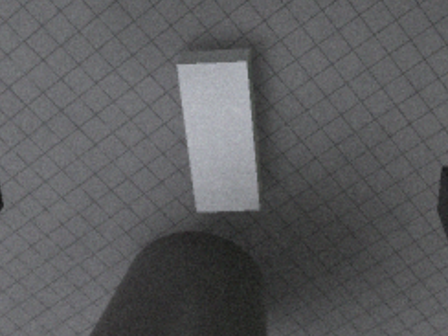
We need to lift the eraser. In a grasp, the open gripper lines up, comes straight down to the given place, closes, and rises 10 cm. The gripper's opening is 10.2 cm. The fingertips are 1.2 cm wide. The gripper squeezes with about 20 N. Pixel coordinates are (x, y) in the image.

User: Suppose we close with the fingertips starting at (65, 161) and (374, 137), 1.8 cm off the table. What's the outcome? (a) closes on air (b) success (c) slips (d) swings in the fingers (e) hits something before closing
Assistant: a
